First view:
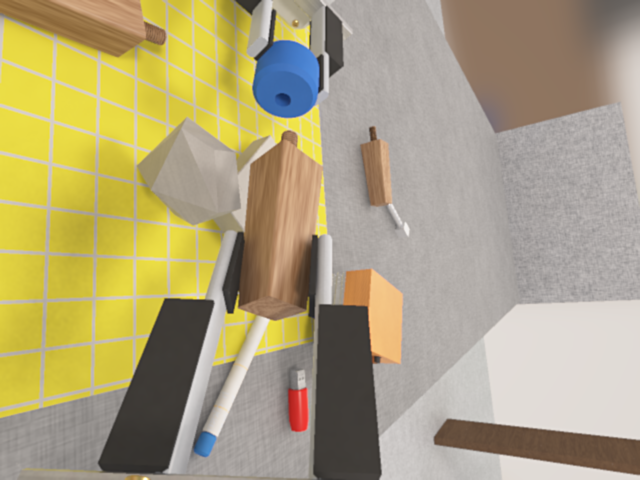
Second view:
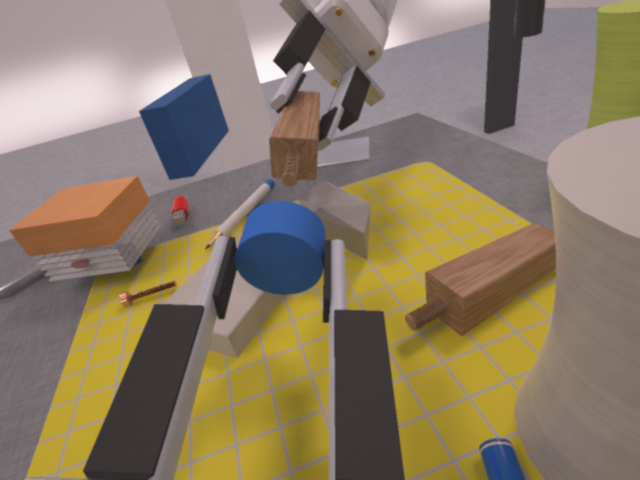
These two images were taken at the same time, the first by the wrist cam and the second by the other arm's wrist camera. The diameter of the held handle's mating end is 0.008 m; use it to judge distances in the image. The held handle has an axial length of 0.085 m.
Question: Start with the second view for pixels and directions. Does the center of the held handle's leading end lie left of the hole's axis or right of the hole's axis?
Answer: left
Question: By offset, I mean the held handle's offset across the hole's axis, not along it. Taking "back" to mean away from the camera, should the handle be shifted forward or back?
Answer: back
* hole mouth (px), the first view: [282, 99]
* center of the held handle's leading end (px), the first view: [289, 135]
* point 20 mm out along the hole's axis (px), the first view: [279, 127]
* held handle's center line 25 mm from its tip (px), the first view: [285, 177]
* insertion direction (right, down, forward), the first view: [0.03, -0.86, 0.51]
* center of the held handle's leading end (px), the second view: [289, 180]
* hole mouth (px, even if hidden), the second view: [283, 234]
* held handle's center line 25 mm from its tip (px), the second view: [295, 153]
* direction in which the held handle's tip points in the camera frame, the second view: [-0.06, 0.67, -0.74]
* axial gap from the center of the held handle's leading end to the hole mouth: 30 mm
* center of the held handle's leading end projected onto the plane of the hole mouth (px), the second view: [280, 220]
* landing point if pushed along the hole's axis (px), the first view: [294, 93]
